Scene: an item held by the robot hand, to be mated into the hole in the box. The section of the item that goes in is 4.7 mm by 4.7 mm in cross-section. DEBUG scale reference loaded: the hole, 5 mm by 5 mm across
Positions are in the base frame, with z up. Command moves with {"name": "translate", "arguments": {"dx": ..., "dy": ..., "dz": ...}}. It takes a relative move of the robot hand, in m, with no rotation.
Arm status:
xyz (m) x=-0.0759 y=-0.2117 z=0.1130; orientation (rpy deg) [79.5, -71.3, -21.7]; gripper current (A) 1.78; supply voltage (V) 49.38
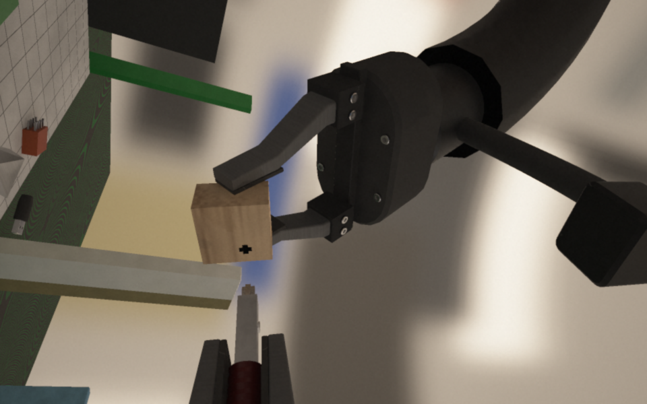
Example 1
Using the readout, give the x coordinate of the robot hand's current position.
-0.0759 m
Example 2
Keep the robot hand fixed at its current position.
{"name": "translate", "arguments": {"dx": 0.0000, "dy": 0.0000, "dz": 0.0000}}
